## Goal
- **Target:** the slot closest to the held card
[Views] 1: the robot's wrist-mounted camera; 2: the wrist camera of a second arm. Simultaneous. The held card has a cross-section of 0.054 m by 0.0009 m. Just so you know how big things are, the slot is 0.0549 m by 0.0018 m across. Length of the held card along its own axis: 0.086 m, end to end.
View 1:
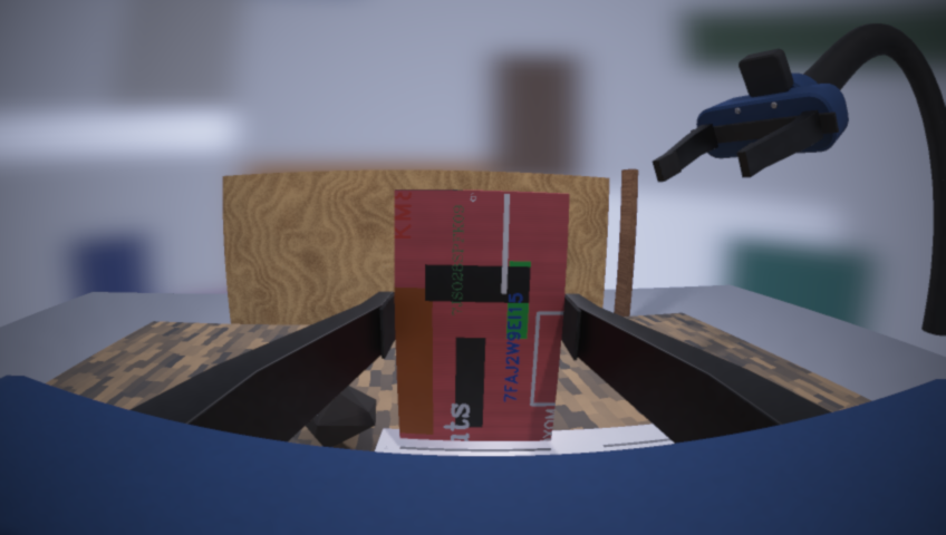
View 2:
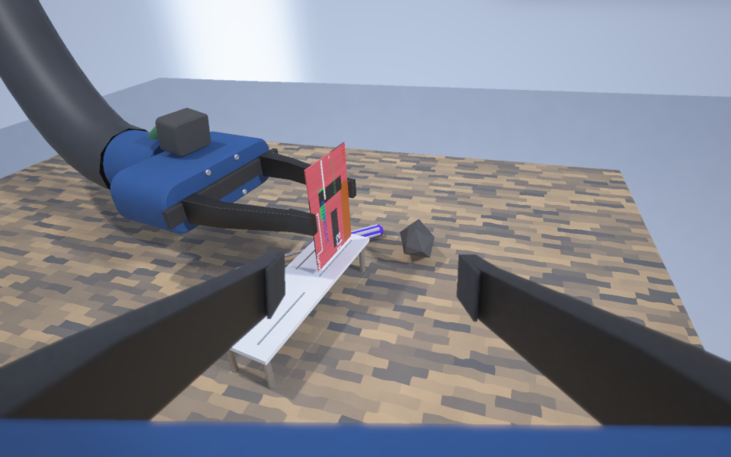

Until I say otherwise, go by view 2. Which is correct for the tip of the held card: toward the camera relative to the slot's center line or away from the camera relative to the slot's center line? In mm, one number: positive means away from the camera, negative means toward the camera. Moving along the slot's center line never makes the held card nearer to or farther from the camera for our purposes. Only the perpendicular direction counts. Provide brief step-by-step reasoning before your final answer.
View 2: lower end at (335, 252), slot at (336, 257)
View 1: lower end at (475, 441), slot at (475, 450)
Let g be the gap along the axis, d the offset away from view 2's camera, and s the offset to the right in view 2
s ≈ -0.1 mm
In view 2 it looks 3.6 mm out along the axis: 0.81 g + 0.59 d = 3.6
In view 1 it looks 3.4 mm out along the axis: 0.83 g - 0.32 d + 0.46 s = 3.4
Solving: g = 4.3 mm, d = 0.3 mm
So: 0.3
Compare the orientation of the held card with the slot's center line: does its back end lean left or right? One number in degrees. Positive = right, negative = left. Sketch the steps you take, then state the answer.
Lower end at (335, 252)
50 mm back along its center line: (330, 199)
If it were straight, that would be at (330, 199)
The difference has a component of 0.0 px left
At about 1.32 px/mm, that's 0.0 / 1.32 = 0.0 mm
Its back end leans asin(0.0 / 50) = 0° that way
So: 0
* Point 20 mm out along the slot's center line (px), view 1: (477, 402)
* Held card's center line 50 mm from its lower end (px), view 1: (479, 305)
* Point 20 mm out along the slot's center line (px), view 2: (334, 237)
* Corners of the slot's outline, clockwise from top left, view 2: (350, 239), (352, 240), (320, 276), (318, 275)
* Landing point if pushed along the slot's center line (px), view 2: (336, 256)
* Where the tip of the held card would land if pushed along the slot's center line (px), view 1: (475, 450)
